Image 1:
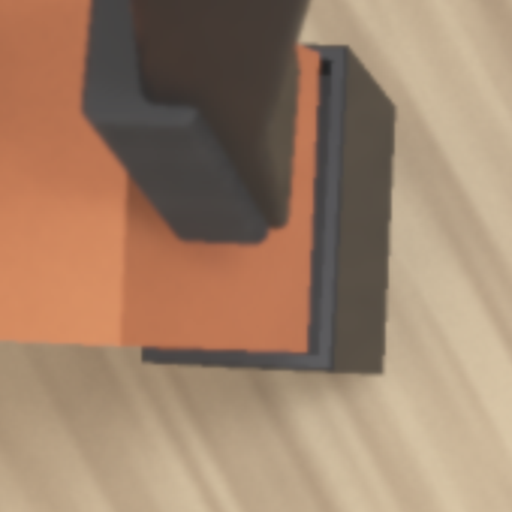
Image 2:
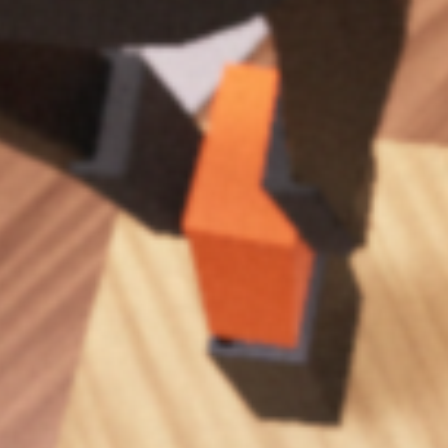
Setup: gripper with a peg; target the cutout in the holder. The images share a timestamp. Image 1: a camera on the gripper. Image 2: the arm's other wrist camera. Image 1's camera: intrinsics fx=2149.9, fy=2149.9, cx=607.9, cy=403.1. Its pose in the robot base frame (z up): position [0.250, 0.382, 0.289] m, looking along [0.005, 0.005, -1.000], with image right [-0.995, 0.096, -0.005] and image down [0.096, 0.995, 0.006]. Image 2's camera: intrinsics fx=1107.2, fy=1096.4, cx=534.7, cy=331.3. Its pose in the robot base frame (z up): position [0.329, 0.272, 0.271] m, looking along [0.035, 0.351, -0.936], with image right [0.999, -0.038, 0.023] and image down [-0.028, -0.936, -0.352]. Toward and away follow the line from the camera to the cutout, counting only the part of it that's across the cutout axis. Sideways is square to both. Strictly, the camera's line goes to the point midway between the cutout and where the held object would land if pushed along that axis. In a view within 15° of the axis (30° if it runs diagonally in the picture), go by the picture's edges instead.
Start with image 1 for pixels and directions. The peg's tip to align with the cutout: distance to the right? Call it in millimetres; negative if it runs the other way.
0.0
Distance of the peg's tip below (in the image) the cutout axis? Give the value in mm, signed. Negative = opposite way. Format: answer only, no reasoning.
0.0
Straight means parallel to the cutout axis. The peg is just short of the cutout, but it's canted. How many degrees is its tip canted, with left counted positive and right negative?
-10°
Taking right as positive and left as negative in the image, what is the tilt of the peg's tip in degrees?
10°
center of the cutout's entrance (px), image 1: [244, 204]
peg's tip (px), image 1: [235, 200]
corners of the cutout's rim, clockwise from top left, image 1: [169, 52], [332, 59], [318, 355], [156, 348]
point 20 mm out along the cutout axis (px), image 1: [206, 185]
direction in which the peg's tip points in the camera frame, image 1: [0.17, -0.01, 0.98]
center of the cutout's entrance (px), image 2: [271, 279]
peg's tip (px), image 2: [266, 270]
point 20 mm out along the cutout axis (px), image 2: [248, 235]
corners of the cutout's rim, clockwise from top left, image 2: [244, 207], [326, 215], [299, 355], [213, 346]
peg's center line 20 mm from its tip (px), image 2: [263, 225]
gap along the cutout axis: 4.4 mm
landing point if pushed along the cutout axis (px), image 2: [271, 279]
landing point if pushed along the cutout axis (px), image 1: [243, 204]
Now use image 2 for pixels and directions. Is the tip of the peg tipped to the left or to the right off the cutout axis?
left
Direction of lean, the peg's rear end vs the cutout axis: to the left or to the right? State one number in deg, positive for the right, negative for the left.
9
